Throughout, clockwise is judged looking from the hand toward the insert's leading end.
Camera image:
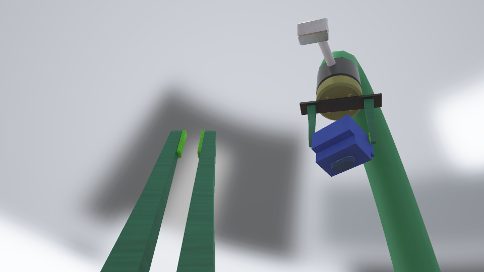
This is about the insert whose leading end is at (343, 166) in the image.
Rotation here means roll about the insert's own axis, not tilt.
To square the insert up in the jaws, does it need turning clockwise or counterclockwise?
counterclockwise
